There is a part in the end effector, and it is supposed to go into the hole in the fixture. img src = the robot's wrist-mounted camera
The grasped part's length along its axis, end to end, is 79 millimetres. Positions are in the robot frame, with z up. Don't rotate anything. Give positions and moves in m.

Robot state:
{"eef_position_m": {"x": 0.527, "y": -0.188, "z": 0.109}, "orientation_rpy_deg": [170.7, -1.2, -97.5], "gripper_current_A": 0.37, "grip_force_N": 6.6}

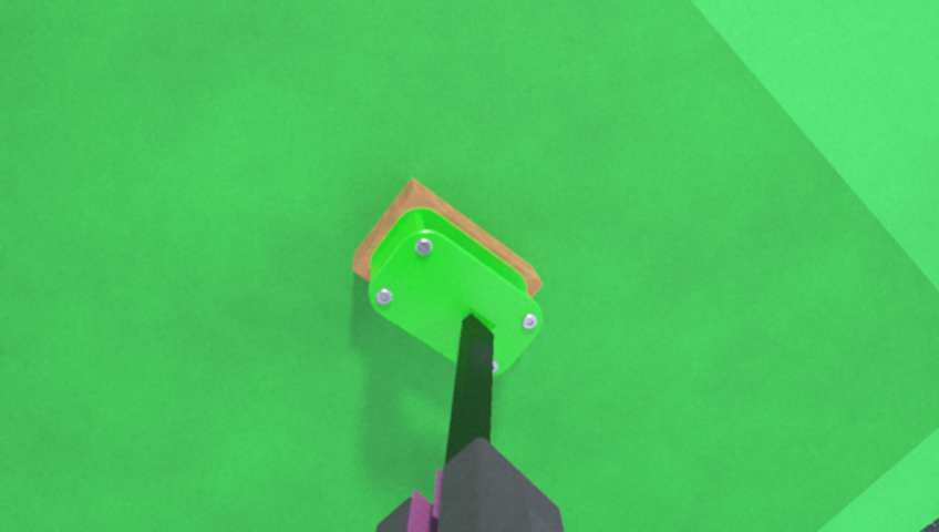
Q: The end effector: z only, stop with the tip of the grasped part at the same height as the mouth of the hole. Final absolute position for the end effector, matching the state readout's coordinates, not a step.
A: {"x": 0.527, "y": -0.188, "z": 0.107}
